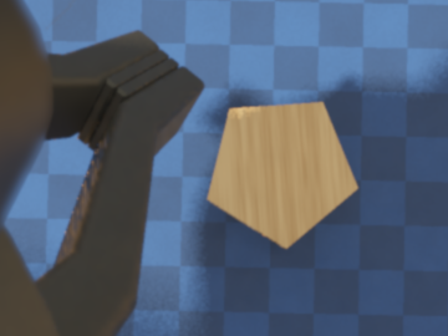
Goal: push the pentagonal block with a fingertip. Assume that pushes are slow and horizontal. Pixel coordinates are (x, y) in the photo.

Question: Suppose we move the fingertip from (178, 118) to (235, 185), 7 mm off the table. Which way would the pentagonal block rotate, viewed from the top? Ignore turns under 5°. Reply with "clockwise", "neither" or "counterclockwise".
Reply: counterclockwise
